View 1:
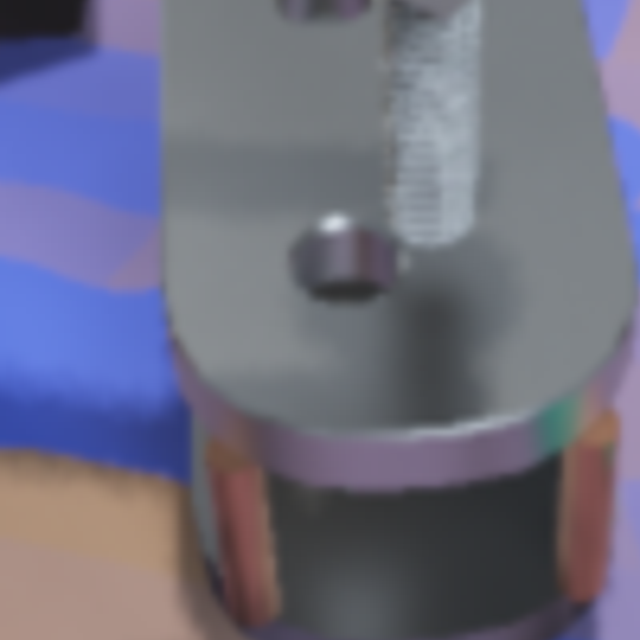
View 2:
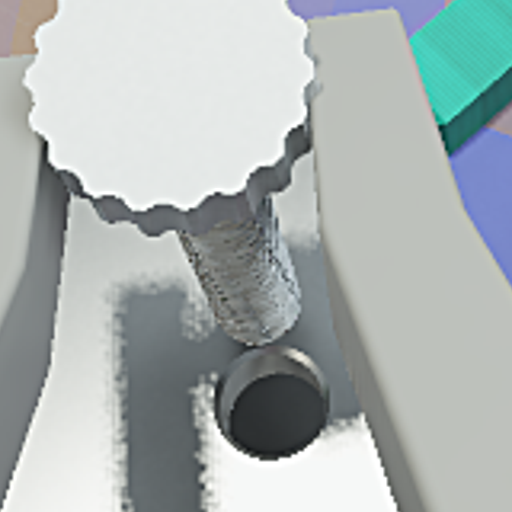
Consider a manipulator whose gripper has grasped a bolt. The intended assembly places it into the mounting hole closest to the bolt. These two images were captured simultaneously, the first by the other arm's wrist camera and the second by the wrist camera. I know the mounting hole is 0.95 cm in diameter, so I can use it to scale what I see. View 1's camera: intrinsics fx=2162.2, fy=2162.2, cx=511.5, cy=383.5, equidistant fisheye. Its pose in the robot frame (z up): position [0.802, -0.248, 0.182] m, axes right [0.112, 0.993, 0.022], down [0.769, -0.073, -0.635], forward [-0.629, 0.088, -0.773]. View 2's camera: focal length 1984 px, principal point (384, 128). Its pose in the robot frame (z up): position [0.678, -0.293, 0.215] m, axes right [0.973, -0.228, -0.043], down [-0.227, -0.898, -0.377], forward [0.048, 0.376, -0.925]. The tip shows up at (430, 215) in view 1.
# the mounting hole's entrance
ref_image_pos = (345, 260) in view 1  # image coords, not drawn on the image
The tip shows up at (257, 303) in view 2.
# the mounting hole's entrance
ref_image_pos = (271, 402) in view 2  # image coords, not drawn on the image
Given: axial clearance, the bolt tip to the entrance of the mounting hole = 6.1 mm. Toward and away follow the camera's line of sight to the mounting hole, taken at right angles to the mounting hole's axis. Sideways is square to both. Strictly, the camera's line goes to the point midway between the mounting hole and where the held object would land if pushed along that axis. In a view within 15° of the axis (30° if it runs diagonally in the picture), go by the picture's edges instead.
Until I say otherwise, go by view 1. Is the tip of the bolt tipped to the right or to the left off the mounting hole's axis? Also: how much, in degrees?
0 degrees

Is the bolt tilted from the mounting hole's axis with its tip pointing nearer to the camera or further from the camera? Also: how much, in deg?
Nearer, 1 degree

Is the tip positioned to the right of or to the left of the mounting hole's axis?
Right

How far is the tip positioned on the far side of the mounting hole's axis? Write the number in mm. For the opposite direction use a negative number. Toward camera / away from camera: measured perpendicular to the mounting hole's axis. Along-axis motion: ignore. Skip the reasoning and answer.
-1

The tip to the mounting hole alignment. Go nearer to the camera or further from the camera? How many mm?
Further, 1 mm
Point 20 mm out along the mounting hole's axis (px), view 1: (337, 97)
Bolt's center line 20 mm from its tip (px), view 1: (429, 41)
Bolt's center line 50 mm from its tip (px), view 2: (171, 80)
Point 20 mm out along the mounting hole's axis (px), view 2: (248, 341)
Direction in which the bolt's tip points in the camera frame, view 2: [0.06, 0.38, 0.92]
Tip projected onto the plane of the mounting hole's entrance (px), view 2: (264, 322)
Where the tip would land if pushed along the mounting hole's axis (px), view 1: (430, 262)
